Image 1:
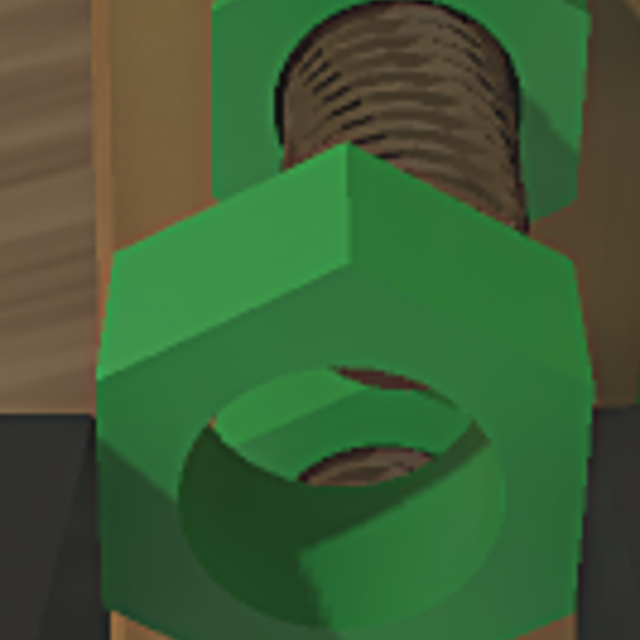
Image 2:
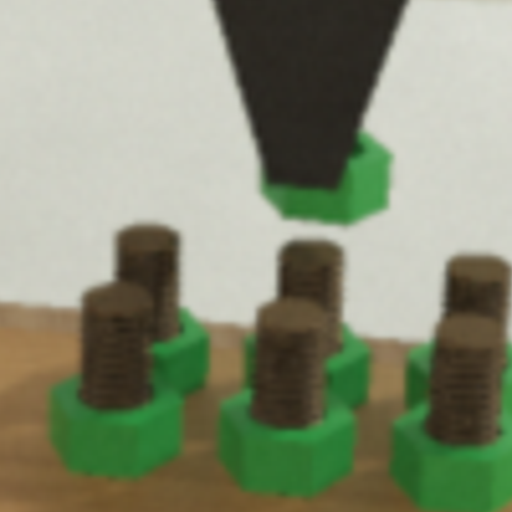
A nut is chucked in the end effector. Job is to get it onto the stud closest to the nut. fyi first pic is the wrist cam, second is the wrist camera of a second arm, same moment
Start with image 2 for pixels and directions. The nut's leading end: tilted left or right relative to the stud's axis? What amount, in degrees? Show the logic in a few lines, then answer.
Leading end at (322, 202)
10 mm back along its center line: (328, 136)
If it were straight, that would be at (325, 135)
The difference has a component of 2.5 px right
At about 7.23 px/mm, that's 2.5 / 7.23 = 0.3 mm
Its rear end leans asin(0.3 / 10) = 2° that way, so its leading end points left
=> Left, 2°
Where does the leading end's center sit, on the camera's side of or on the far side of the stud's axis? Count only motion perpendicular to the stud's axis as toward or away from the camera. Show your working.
Image 2: leading end at (322, 202), stud at (311, 250)
Image 1: leading end at (340, 364), stud at (409, 292)
Let g be the gap along the axis, d the offset away from image 2's camera, and s the offset to the right in image 2
s ≈ 1.2 mm
In image 2 it looks 6.7 mm out along the axis: 0.92 g + 0.4 d = 6.7
In image 1 it looks -2.6 mm across the axis (right is positive): -1.0 d - 0.02 s = -2.6
Solving: g = 6.2 mm, d = 2.6 mm
=> Far side
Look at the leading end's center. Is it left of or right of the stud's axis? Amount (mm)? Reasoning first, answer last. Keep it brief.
Leading end at (322, 202), stud at (311, 250)
Gap along the axis ≈ 6.2 mm
Pushed straight on, it lands at (320, 243)
Its miss has a component of 8.4 px right
Scale that way ≈ 7.11 px/mm
Offset = 8.4 / 7.11 = 1.2 mm
=> Right, 1.2 mm
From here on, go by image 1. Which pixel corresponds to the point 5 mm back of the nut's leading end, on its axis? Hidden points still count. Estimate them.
(341, 443)
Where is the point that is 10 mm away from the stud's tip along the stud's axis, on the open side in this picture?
(417, 448)
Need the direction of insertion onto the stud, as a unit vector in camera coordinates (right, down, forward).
[0.02, -0.38, 0.92]
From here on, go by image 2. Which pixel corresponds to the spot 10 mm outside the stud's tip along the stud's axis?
(315, 183)
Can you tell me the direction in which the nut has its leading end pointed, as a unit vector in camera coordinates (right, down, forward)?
[-0.07, 0.92, 0.38]
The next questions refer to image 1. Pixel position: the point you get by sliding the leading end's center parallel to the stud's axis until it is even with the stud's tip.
(339, 272)
